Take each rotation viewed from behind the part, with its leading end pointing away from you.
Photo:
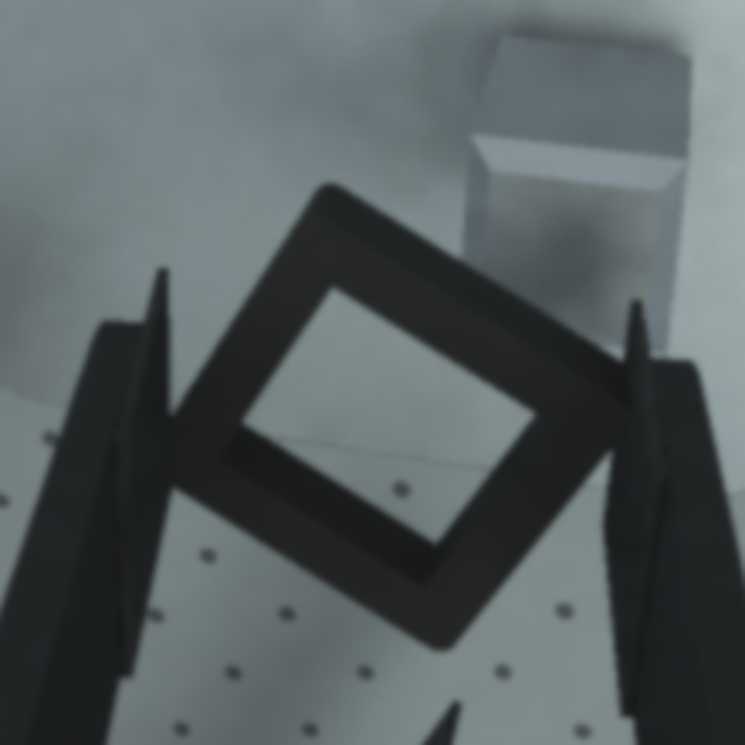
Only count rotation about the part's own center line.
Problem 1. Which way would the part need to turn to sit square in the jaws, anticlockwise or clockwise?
anticlockwise
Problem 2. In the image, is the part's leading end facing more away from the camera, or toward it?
away
